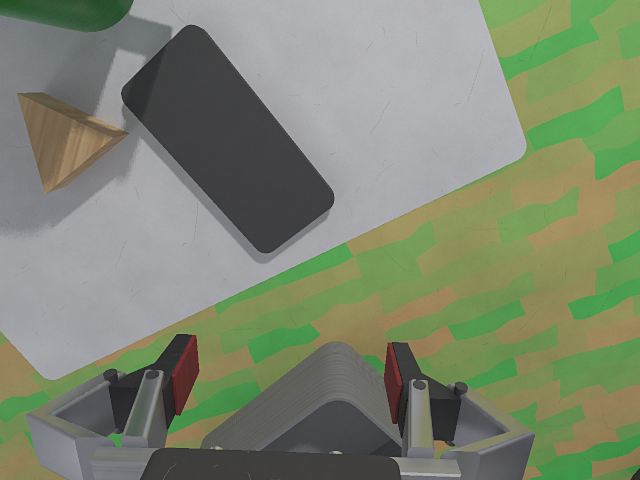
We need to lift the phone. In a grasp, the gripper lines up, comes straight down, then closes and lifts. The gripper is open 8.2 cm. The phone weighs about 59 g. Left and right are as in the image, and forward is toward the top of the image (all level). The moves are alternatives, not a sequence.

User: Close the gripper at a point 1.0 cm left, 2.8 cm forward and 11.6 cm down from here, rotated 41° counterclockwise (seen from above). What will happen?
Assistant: It's held firmly, and lifts cleanly.

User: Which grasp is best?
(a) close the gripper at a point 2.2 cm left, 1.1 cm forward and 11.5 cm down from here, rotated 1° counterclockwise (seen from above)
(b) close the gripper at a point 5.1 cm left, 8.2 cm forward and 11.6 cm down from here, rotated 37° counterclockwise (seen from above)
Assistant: (b)

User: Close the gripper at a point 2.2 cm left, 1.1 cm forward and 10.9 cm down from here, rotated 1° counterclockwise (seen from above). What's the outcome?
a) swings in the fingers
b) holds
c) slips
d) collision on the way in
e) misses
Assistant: e

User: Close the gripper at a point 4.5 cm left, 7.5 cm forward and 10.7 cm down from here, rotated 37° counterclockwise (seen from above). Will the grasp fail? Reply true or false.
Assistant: true

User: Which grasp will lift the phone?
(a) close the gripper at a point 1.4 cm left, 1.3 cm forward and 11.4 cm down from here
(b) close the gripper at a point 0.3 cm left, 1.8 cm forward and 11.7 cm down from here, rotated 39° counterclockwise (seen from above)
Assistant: (b)
